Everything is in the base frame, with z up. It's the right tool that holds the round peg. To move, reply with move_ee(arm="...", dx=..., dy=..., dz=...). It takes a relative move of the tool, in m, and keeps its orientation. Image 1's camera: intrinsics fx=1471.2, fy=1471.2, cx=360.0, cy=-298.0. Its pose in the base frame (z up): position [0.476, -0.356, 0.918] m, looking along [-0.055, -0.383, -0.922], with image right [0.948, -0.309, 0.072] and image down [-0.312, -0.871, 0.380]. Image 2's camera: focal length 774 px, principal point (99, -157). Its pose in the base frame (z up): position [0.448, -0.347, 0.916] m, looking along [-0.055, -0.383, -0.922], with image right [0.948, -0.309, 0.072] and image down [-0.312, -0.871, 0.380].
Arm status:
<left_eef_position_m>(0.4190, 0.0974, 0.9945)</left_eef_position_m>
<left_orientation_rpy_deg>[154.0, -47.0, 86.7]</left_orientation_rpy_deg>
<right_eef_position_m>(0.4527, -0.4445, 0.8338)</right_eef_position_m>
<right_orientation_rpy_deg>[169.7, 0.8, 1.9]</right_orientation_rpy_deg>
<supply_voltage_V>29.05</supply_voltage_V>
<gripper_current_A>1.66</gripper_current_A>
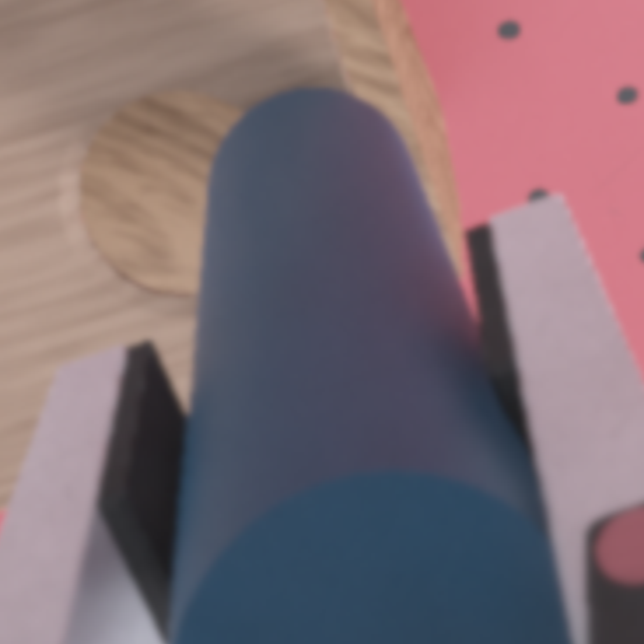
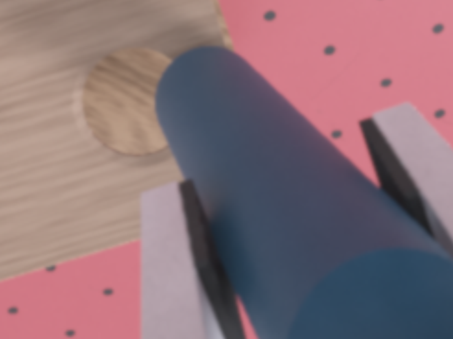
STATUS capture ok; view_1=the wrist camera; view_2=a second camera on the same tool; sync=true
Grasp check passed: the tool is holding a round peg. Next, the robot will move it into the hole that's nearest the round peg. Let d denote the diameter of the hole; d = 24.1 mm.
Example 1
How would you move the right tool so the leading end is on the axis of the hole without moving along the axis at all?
move_ee(arm="right", dx=-0.0154, dy=0.0030, dz=-0.0012)

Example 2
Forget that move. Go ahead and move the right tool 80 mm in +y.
move_ee(arm="right", dx=0.0000, dy=0.0800, dz=0.0000)
